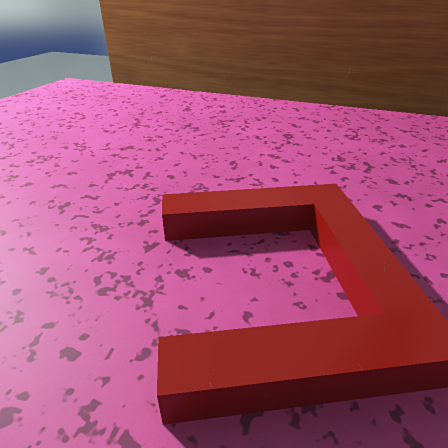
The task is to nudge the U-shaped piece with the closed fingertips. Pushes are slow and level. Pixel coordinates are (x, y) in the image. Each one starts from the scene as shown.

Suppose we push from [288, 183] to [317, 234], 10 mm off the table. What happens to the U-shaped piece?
It slides, and turns clockwise by about 10° (seen from above).

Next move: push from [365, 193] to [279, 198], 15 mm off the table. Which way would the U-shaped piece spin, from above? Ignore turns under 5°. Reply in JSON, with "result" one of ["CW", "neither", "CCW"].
{"result": "CCW"}

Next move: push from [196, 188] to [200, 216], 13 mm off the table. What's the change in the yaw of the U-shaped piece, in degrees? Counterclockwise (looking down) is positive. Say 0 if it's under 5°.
11
